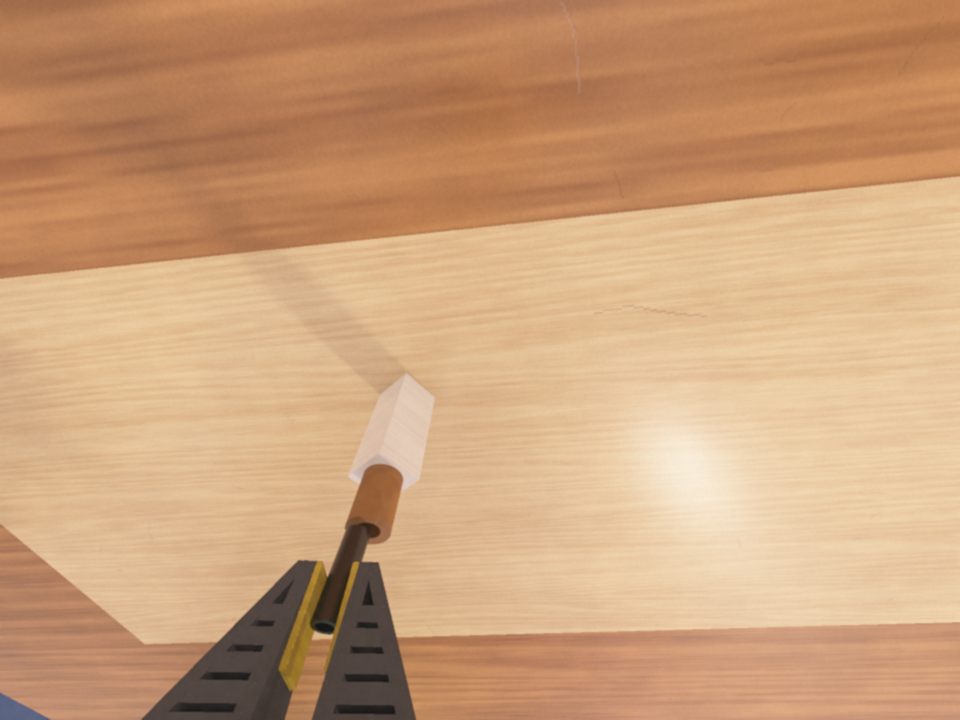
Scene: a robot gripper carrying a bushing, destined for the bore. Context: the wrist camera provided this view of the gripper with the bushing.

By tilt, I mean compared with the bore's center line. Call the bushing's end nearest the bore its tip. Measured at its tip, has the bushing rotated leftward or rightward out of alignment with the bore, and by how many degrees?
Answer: Rightward, 2°
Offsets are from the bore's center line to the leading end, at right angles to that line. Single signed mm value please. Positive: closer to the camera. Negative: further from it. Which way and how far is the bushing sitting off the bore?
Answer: 1
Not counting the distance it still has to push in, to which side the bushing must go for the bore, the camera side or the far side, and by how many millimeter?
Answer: To the far side, 1 mm.
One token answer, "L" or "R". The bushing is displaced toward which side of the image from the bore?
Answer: L
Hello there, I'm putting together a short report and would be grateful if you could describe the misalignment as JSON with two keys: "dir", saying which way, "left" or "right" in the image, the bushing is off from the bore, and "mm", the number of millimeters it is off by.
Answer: {"dir": "left", "mm": 2}
